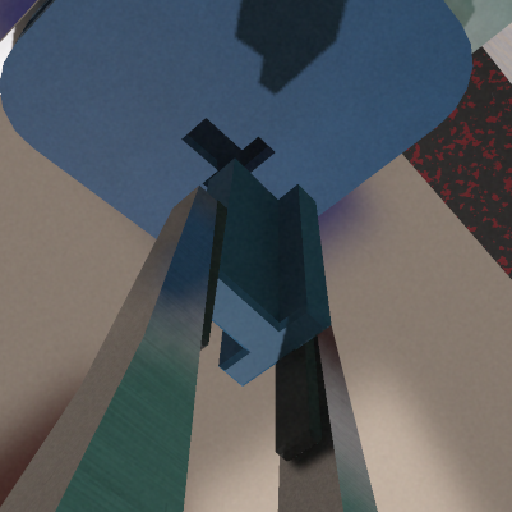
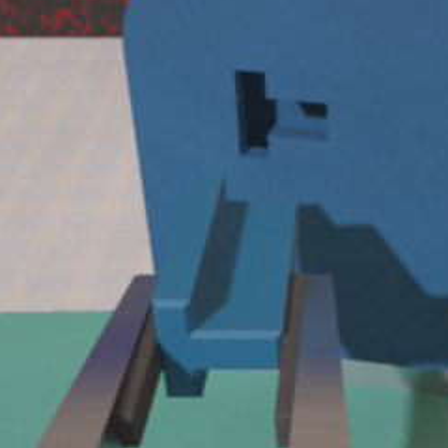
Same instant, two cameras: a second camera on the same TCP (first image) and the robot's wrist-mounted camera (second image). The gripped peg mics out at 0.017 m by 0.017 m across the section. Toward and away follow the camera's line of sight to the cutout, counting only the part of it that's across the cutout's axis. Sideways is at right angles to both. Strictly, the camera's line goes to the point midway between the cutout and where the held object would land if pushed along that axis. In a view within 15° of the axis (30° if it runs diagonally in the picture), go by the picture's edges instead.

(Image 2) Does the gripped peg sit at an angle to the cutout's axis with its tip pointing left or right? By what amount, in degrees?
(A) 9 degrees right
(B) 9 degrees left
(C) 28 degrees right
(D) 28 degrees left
B
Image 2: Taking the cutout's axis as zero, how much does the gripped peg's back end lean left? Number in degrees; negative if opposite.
-9
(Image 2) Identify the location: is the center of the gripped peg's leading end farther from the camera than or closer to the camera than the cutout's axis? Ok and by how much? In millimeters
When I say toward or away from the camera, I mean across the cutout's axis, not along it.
5.8 mm farther
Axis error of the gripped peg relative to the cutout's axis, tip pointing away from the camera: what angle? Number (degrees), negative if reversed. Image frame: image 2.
6
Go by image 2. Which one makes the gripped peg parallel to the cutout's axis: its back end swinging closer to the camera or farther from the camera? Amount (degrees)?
6 degrees farther
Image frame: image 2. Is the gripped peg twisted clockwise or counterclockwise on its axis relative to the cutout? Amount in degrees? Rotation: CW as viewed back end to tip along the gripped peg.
1 degree counterclockwise
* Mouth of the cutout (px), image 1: (221, 152)
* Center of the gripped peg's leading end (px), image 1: (253, 197)
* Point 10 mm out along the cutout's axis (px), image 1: (223, 176)
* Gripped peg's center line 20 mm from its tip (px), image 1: (249, 253)
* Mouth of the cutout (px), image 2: (282, 118)
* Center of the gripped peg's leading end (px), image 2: (248, 215)
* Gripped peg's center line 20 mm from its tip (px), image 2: (235, 280)
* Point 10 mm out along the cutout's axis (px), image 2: (268, 140)
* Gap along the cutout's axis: 25.6 mm
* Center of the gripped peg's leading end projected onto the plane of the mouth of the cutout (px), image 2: (285, 151)
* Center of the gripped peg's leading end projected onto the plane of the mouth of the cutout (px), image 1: (241, 132)
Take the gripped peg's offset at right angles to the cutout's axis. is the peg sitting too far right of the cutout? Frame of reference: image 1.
yes
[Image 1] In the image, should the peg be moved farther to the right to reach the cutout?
No
